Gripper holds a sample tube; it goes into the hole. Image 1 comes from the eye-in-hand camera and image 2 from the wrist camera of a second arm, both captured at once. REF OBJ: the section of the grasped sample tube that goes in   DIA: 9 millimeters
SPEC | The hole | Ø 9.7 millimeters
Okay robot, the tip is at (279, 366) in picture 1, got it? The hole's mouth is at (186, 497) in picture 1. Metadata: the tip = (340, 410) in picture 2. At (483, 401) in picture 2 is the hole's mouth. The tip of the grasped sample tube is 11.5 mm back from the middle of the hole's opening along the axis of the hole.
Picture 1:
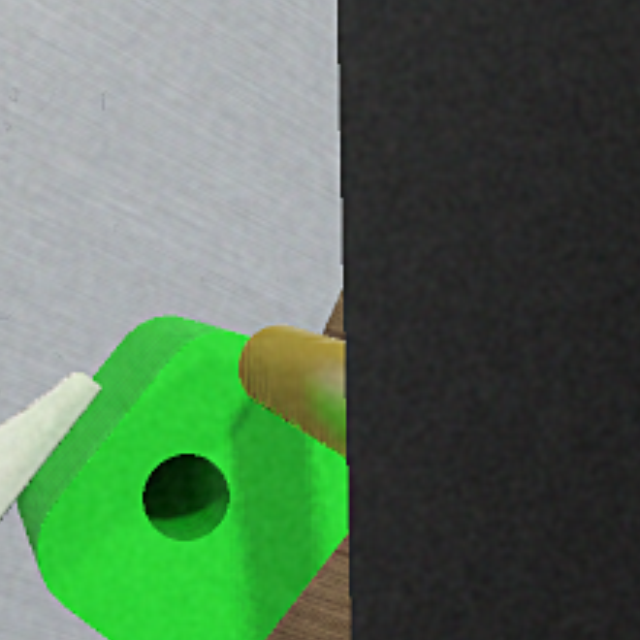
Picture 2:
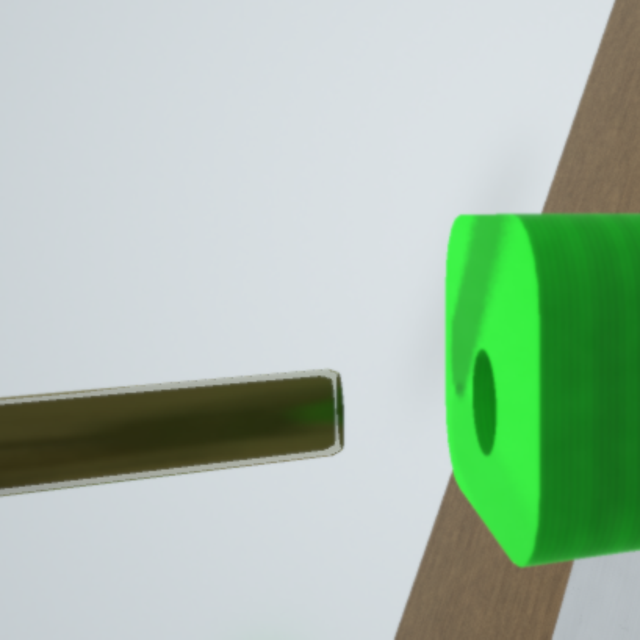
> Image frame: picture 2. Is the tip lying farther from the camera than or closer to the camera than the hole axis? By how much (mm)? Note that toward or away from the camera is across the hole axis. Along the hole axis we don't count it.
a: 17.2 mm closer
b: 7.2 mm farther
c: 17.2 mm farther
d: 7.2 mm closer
c
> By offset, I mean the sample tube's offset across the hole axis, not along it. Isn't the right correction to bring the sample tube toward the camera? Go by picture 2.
Yes
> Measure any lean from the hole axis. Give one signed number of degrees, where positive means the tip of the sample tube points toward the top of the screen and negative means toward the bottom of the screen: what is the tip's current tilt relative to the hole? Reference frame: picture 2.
2
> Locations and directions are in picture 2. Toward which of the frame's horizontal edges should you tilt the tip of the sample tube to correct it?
Toward the bottom edge
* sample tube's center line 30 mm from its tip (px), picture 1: (340, 394)
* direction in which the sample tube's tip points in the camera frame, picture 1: [-0.16, -0.03, 0.99]
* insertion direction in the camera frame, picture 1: [-0.20, -0.03, 0.98]
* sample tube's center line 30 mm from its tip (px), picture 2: (5, 446)
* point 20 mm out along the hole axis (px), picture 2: (250, 419)
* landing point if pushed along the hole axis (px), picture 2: (448, 402)
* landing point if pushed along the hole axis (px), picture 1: (257, 359)
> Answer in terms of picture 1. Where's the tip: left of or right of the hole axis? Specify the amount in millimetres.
right, 8.0 mm
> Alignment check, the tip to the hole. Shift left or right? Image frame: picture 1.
left
